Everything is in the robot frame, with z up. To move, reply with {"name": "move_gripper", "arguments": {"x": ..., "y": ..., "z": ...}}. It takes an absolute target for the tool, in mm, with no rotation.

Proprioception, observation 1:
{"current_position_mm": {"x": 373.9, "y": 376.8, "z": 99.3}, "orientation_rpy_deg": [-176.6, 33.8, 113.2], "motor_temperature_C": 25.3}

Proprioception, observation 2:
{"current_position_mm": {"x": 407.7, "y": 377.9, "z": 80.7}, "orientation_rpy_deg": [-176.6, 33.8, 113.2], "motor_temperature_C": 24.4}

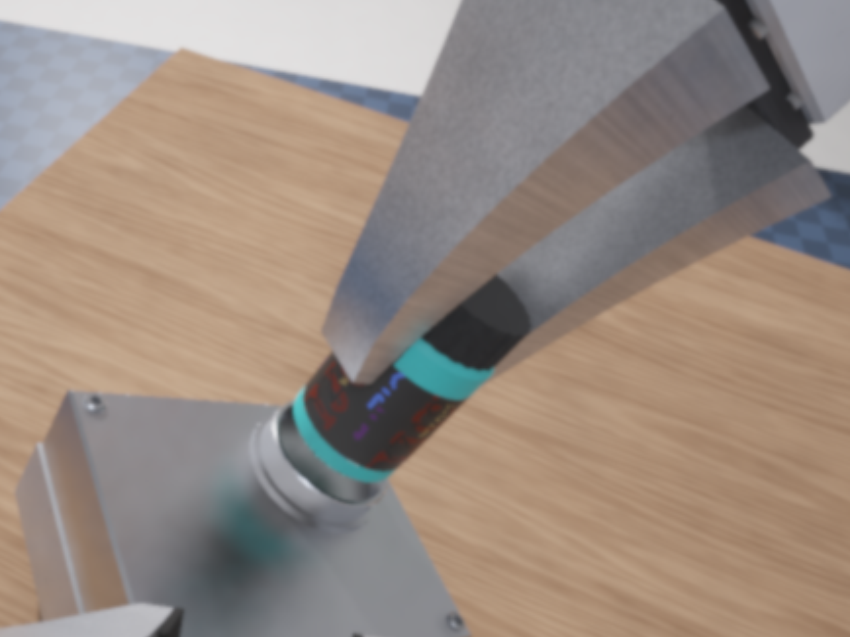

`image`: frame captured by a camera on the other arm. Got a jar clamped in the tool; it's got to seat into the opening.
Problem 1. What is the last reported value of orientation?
[-176.6, 33.8, 113.2]

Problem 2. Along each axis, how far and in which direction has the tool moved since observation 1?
{"x": 33.8, "y": 1.1, "z": -18.6}

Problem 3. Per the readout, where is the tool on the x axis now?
407.7 mm
